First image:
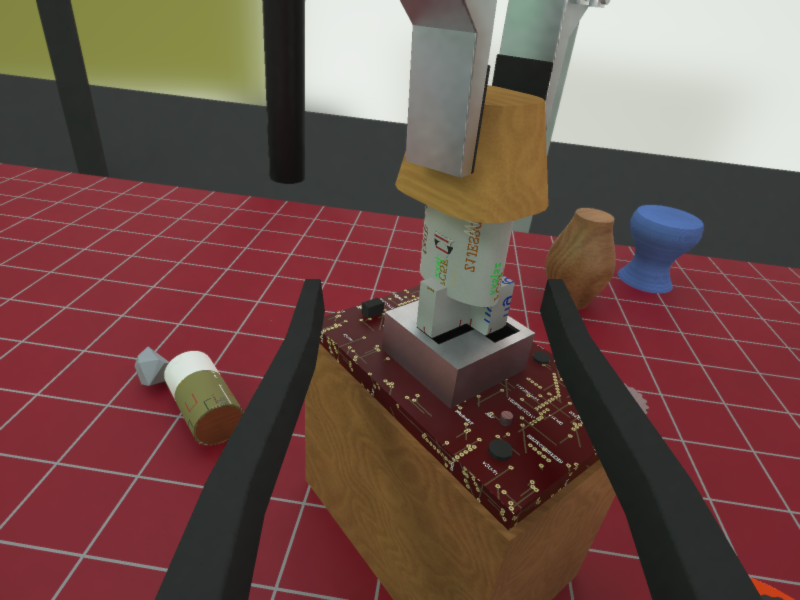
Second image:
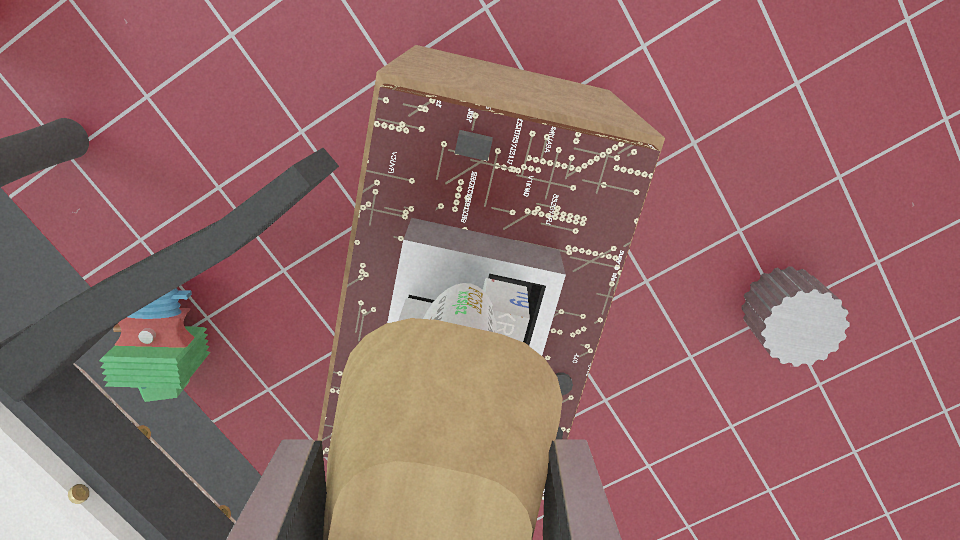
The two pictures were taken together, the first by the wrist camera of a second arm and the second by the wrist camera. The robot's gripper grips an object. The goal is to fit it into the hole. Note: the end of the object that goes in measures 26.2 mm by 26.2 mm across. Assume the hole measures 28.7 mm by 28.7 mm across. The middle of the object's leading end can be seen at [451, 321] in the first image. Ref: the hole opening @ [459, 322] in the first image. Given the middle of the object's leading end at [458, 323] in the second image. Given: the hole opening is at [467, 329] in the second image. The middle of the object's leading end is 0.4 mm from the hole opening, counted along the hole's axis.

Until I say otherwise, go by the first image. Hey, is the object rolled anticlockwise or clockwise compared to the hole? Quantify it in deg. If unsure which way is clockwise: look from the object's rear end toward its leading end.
0°

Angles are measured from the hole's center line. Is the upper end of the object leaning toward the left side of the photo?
Yes

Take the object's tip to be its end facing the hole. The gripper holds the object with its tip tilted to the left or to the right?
The tip is tilted to the right.

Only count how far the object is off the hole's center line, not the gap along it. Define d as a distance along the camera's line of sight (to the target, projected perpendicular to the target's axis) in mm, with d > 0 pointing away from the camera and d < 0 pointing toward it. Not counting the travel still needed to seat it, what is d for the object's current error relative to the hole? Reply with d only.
-1.0

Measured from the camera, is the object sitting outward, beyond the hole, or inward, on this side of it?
Inward

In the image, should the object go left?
No
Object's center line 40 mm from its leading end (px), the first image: [467, 213]
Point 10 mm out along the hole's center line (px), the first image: [464, 298]
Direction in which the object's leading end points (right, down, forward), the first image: [-0.07, 0.85, 0.53]
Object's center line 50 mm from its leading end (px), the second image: [439, 451]
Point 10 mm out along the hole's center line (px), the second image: [465, 350]
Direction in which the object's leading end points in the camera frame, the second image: [0.03, -0.35, 0.94]
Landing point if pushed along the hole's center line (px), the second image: [458, 322]
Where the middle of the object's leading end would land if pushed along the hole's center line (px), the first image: [451, 322]
